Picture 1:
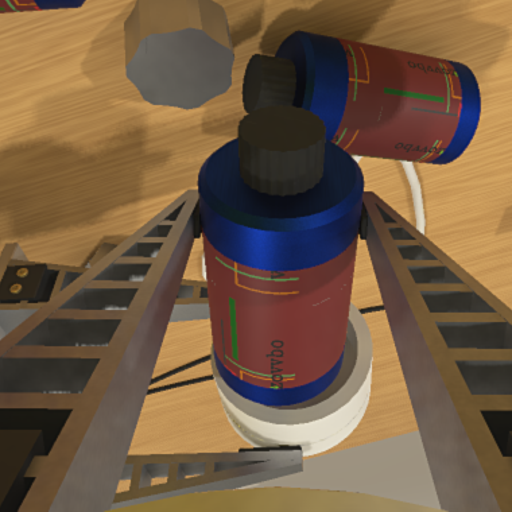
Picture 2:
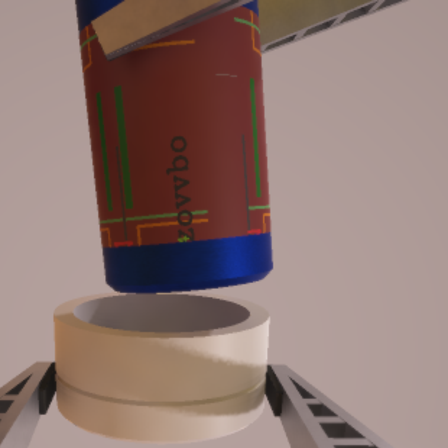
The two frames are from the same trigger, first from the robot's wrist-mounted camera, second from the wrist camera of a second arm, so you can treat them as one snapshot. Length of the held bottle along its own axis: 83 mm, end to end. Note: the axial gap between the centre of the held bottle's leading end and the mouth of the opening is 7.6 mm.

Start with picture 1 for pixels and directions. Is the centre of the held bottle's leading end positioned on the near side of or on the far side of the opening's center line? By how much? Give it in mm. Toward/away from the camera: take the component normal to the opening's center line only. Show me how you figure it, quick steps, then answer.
Picture 1: leading end at [279, 351], opening at [291, 345]
Picture 2: leading end at [189, 283], opening at [161, 310]
Let g be the gap along the axis, d the offset away from picture 1's camera, and s the offset to the right in picture 1
s ≈ -4.1 mm
In picture 1 it looks -1.4 mm out along the axis: 0.53 g + 0.85 d + 0.02 s = -1.4
In picture 2 it looks 6.7 mm out along the axis: 0.98 g - 0.03 d + 0.22 s = 6.7
Solving: g = 7.6 mm, d = -6.3 mm
Answer: Near side, 6.3 mm

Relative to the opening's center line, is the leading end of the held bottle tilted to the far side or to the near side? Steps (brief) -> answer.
If it were straight, the held bottle would be seen about 31° from end-on
It's seen about 37° from end-on
Its back end leans 37 - 31 = 6° to the far side, so its leading end points to the near side
Answer: Near side

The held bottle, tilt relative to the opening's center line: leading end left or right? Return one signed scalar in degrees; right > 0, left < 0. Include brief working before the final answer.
Leading end at [279, 351]
50 mm back along its center line: [280, 233]
If it were straight, that would be at [263, 248]
The difference has a component of 18.7 px right
At about 3.86 px/mm, that's 18.7 / 3.86 = 4.8 mm
Its back end leans asin(4.8 / 50) = 6° that way, so its leading end points left
Answer: -6

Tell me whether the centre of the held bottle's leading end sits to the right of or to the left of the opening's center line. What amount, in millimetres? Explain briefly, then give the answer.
Leading end at [279, 351], opening at [291, 345]
Gap along the axis ≈ 7.6 mm
Pushed straight in, it lands at [280, 364]
Its miss has a component of 12.6 px left
Scale that way ≈ 3.06 px/mm
Offset = 12.6 / 3.06 = 4.1 mm
Answer: Left, 4.1 mm
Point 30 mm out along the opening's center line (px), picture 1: [284, 291]
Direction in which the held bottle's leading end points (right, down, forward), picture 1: [-0.03, 0.79, 0.61]
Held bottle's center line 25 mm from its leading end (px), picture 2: [180, 176]
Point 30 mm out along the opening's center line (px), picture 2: [163, 186]
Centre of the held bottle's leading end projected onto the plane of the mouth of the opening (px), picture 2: [188, 313]

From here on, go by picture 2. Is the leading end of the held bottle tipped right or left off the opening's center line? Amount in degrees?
Right, 6 degrees

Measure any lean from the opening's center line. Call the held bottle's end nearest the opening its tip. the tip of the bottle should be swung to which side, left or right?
left

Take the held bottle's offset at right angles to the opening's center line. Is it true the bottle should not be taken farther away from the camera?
No

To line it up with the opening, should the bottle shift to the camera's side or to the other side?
the other side
